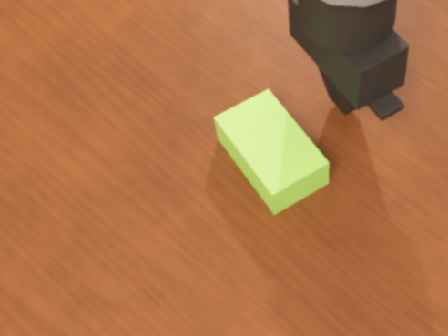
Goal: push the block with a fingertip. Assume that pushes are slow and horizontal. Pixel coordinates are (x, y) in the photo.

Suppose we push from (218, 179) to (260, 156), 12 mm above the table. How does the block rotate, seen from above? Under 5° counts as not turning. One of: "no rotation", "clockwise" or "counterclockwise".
no rotation
